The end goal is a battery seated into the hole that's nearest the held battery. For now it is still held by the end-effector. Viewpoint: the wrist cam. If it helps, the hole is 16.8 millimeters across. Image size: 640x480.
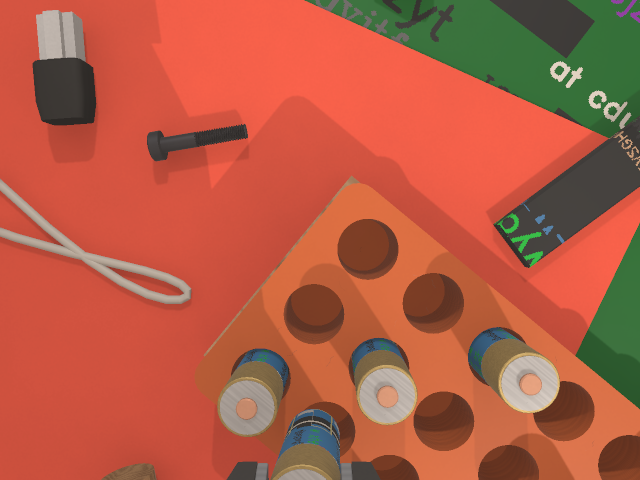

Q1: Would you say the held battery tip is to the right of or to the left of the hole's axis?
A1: Left
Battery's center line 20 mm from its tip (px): (310, 456)
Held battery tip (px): (313, 435)
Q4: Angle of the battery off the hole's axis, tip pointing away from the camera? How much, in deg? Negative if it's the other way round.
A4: 8
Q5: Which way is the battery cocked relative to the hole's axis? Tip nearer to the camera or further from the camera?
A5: Further
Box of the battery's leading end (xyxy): [287, 408, 339, 461]
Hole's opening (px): (325, 431)
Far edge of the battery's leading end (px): (311, 461)
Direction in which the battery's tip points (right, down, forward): [0.03, 0.10, 0.99]
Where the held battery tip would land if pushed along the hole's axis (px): (313, 432)
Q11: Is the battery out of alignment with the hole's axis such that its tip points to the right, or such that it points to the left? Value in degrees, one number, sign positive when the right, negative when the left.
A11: 1
